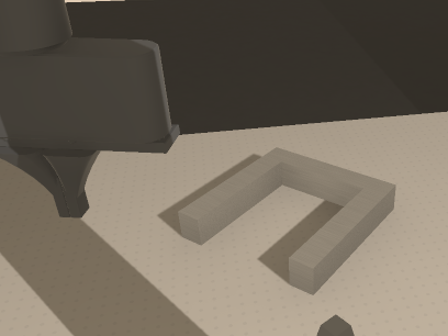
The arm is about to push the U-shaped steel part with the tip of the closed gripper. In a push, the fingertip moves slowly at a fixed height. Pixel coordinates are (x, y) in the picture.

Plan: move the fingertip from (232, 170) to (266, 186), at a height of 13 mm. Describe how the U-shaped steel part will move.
It slides along with almost no turn.
